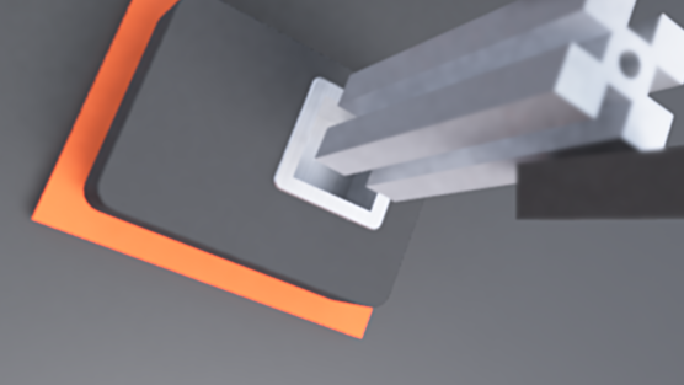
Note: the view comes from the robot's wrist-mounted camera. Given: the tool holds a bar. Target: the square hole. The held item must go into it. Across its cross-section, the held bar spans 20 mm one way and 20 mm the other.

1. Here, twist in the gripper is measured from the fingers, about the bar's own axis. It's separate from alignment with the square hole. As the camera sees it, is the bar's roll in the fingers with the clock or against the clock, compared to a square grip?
with the clock

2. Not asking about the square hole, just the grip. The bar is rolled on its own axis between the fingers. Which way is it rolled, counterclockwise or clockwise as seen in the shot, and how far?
Clockwise, 25°

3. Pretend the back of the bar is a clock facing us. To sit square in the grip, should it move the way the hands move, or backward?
It should move backward, 25°.

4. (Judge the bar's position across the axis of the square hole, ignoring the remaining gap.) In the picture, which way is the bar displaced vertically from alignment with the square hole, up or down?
Up

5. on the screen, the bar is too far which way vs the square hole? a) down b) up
b

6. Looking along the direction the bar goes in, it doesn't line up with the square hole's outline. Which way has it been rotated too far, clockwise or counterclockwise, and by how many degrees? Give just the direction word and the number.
clockwise 3

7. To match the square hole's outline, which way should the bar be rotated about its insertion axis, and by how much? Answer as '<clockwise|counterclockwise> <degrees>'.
counterclockwise 3

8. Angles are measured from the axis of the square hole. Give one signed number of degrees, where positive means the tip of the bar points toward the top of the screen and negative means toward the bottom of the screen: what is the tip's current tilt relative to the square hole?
-2

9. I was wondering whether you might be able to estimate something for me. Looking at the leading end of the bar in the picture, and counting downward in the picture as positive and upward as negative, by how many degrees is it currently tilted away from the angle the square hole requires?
+2°

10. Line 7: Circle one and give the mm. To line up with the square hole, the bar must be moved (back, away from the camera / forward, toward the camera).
Back, away from the camera, 4.0 mm

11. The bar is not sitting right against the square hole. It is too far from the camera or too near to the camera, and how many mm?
Too near to the camera, by 4.0 mm.

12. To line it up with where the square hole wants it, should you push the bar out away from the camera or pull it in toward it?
Push out

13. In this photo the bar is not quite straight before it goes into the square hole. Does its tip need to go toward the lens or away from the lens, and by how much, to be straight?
Away from the lens, 2°
